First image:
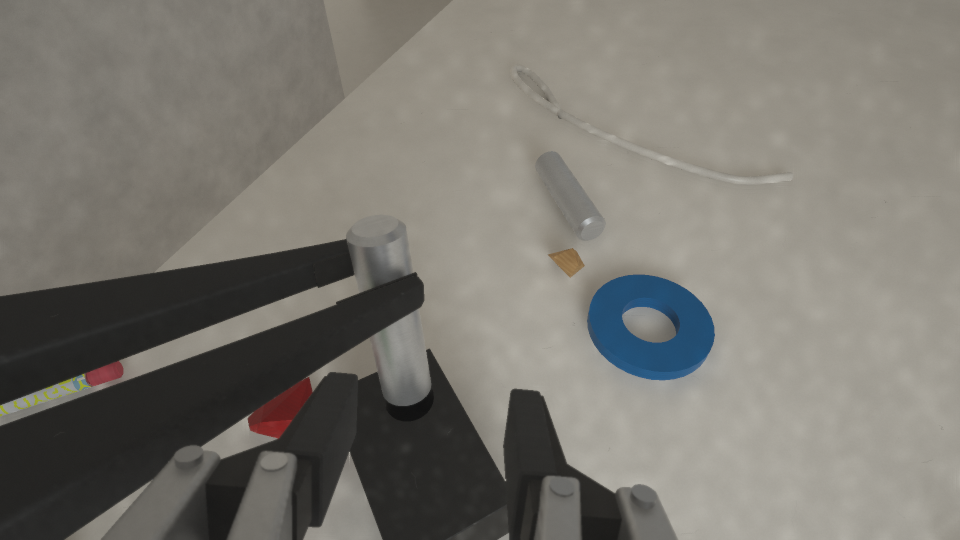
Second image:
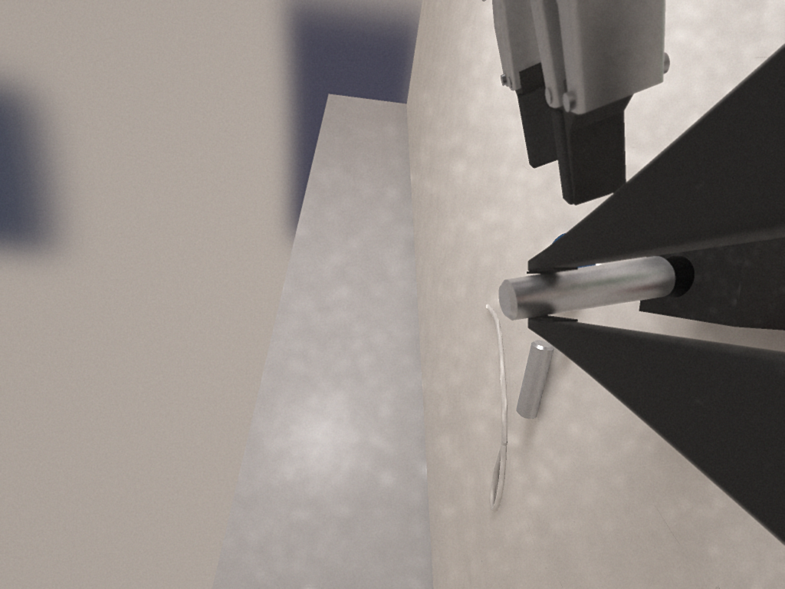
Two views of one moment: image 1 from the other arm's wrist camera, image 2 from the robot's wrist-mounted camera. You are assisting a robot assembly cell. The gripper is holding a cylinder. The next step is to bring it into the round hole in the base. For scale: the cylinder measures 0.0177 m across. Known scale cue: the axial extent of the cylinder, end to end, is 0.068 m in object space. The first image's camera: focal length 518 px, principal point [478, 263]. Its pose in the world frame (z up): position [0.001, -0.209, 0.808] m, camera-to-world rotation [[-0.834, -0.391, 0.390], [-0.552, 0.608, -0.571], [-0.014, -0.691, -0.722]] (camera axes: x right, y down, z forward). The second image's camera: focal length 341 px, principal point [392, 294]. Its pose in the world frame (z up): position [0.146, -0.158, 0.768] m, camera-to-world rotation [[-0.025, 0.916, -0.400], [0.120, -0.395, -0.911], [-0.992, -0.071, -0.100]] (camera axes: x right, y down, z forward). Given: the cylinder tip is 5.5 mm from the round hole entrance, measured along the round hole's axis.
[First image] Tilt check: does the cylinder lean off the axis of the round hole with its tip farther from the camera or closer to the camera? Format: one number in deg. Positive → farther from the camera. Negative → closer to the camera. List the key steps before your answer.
Tip at [407, 391]
50 mm back along its center line: [385, 277]
If it were straight, that would be at [388, 303]
The difference has a component of 29.3 px farther from the camera
At about 2.46 px/mm, that's 29.3 / 2.46 = 11.9 mm
Its rear end leans asin(11.9 / 50) = 14° that way, so its tip points closer to the camera
Answer: -14
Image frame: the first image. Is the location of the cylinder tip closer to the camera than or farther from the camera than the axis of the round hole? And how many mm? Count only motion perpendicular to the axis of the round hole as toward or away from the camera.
0.0 mm
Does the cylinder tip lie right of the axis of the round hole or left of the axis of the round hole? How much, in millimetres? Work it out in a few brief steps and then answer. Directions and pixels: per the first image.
Tip at [407, 391], round hole at [409, 398]
Gap along the axis ≈ 5.5 mm
Pushed straight in, it lands at [409, 398]
Its miss has a component of 0.1 px right
Scale that way ≈ 2.74 px/mm
Offset = 0.1 / 2.74 = 0.0 mm
Answer: 0.0 mm
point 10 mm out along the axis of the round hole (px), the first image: [406, 384]
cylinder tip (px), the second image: [661, 275]
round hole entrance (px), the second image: [673, 276]
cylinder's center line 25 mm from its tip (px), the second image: [604, 284]
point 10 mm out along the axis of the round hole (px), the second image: [652, 275]
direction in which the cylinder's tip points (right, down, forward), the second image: [0.99, -0.15, 0.01]
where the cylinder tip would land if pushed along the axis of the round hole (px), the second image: [673, 276]
